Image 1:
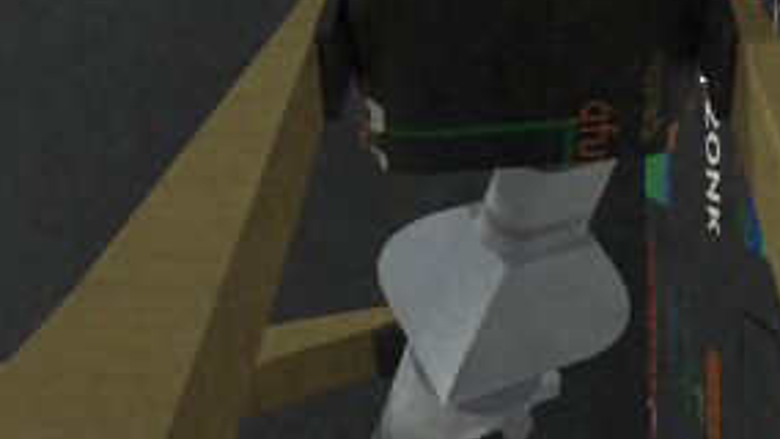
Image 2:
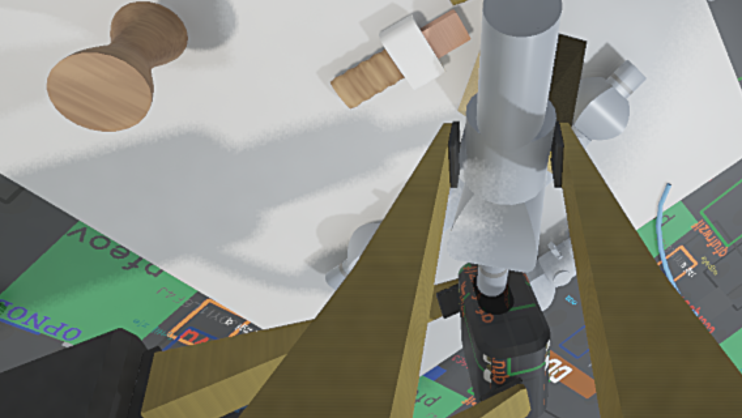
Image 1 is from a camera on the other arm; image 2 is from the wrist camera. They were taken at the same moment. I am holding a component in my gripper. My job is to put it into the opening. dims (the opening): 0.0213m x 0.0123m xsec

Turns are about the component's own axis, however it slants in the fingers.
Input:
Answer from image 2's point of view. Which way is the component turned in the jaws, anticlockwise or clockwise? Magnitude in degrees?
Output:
9 degrees clockwise
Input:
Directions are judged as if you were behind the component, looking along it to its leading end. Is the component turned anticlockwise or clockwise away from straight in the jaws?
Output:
Clockwise
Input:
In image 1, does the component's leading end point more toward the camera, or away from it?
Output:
Toward
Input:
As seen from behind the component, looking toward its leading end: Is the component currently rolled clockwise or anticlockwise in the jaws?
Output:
Clockwise
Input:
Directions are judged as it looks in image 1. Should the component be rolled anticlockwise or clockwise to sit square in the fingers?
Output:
Clockwise
